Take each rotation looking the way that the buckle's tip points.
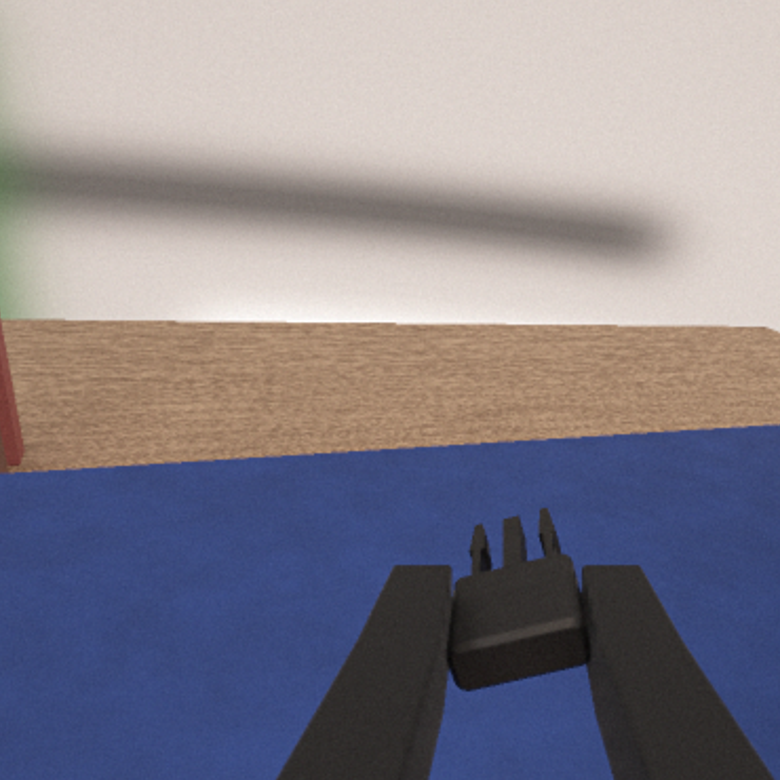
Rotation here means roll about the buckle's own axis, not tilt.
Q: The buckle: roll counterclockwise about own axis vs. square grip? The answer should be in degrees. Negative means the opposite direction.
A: 15
